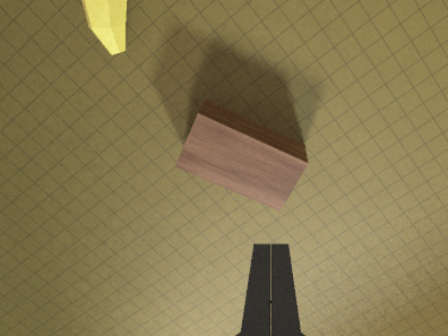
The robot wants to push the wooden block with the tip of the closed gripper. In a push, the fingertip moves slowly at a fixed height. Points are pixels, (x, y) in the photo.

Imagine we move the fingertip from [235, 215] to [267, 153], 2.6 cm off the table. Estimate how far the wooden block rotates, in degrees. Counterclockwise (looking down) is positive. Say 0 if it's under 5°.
49
